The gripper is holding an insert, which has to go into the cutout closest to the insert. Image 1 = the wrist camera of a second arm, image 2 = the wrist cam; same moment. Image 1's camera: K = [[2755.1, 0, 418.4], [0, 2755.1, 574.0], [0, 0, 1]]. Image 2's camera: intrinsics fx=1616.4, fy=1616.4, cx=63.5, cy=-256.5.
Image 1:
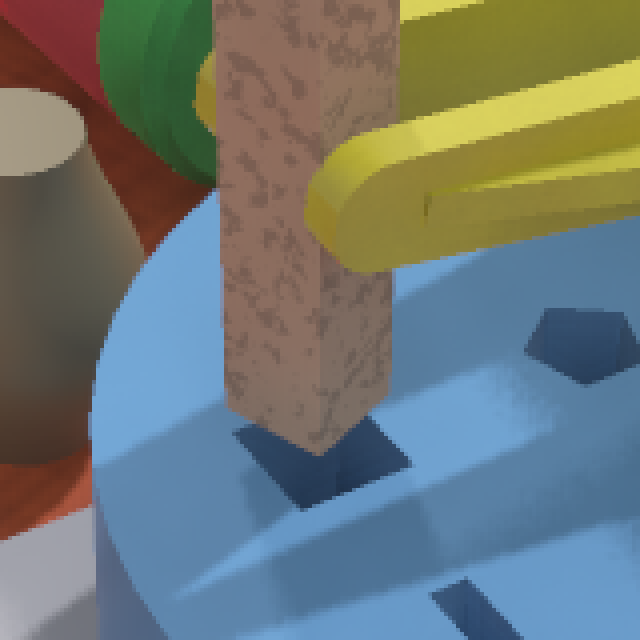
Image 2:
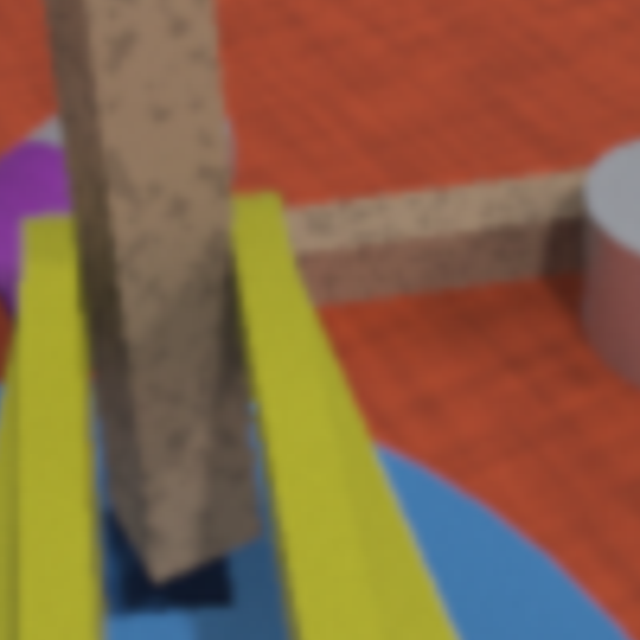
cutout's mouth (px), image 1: (322, 448)
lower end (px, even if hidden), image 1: (308, 406)
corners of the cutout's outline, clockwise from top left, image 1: (231, 432), (343, 388), (414, 465), (301, 511)
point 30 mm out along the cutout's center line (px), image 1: (334, 160)
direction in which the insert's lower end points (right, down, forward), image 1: [-0.03, 0.69, 0.72]
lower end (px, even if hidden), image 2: (184, 524)
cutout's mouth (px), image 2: (162, 555)
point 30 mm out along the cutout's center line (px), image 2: (130, 275)
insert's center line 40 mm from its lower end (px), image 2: (139, 122)
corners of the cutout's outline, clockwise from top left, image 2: (95, 509), (220, 497), (235, 605), (100, 619)
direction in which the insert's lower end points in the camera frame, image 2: [0.11, 0.94, 0.33]
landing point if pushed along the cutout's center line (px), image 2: (187, 551)
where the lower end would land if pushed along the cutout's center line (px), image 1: (307, 434)
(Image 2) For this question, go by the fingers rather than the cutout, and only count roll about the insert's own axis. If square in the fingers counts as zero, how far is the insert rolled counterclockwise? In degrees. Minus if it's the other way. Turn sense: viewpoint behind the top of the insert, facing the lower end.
21
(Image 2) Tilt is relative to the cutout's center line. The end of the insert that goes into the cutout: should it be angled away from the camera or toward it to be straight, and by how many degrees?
Away from the camera, 2°
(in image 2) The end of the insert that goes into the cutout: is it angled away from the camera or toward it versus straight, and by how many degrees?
Toward the camera, 2°
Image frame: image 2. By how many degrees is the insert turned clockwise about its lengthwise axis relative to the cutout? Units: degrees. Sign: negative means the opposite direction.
-21
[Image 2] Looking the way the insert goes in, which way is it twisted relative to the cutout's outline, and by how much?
Counterclockwise, 21°
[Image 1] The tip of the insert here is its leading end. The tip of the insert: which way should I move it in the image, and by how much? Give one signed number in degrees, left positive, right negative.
2°
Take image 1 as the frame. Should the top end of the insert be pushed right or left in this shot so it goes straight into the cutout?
Right.
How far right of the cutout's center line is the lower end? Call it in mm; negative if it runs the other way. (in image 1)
-1.3
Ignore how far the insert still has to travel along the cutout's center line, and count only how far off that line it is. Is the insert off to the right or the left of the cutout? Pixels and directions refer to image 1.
It's off to the left.
